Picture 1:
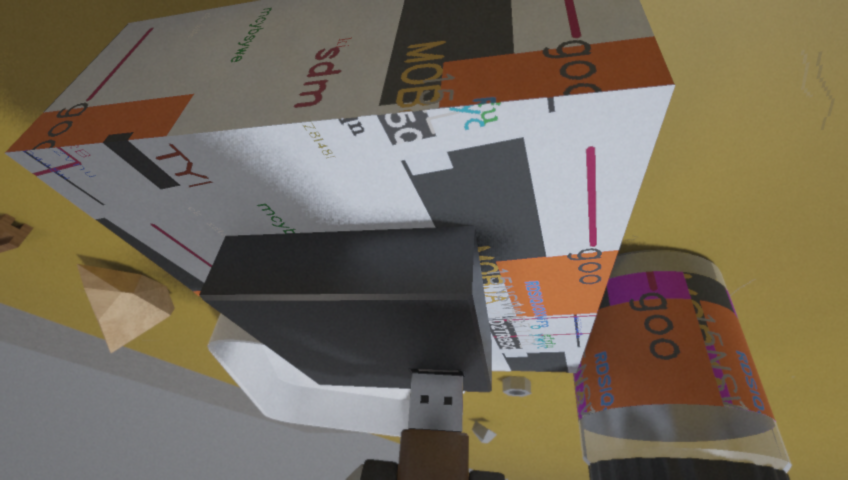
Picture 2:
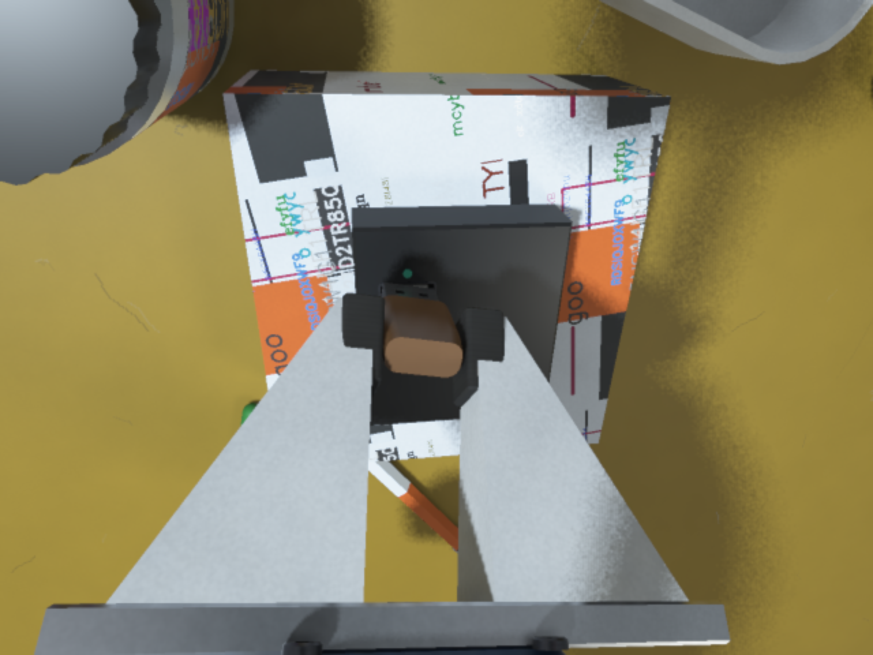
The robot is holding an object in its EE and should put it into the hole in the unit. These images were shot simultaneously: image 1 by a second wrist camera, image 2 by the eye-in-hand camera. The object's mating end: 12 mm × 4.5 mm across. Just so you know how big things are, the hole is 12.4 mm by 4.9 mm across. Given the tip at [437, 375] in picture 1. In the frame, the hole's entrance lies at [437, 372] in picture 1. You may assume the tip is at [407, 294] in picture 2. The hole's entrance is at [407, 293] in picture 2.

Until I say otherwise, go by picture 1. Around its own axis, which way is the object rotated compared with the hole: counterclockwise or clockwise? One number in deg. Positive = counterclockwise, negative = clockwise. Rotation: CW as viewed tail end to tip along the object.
-10
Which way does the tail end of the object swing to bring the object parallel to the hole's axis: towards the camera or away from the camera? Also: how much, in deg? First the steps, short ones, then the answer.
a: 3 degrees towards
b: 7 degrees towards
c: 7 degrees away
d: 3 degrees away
Tip at [437, 375]
20 mm back along its center line: [433, 472]
If it were straight, that would be at [430, 471]
The difference has a component of 1.2 px away from the camera
At about 0.48 px/mm, that's 1.2 / 0.48 = 2.5 mm
Its tail end leans asin(2.5 / 20) = 7° that way, so its tip points towards the camera
=> b
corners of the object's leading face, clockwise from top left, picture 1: [411, 372], [463, 375], [462, 378], [412, 375]
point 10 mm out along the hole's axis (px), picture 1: [434, 417]
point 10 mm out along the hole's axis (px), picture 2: [411, 314]
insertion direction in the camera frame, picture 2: [-0.15, -0.49, 0.86]
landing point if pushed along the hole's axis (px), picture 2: [407, 293]
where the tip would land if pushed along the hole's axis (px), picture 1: [437, 373]
